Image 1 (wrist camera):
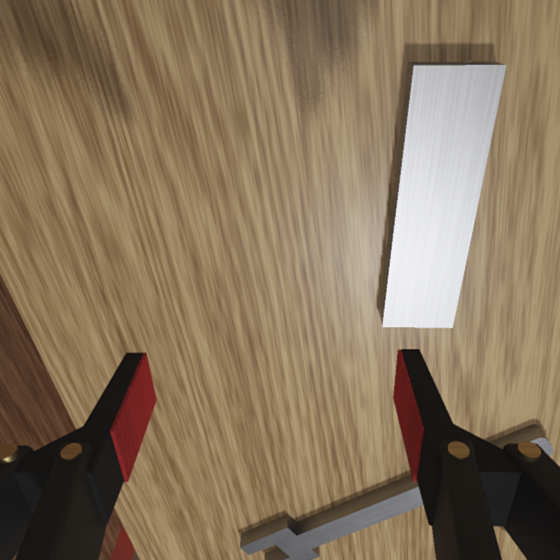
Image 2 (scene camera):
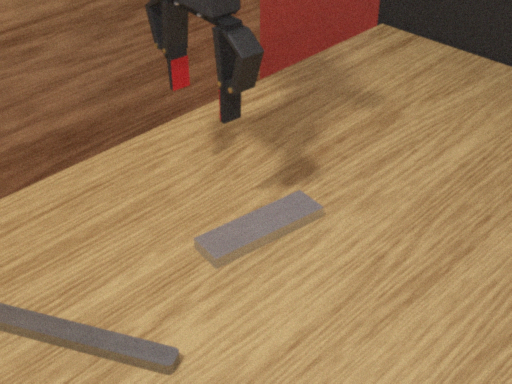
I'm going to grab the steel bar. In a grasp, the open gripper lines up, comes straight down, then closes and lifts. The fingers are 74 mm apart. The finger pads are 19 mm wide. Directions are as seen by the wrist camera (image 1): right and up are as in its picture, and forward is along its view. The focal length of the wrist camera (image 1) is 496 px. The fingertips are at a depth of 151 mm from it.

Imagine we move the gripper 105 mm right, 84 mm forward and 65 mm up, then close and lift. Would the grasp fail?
Yes.
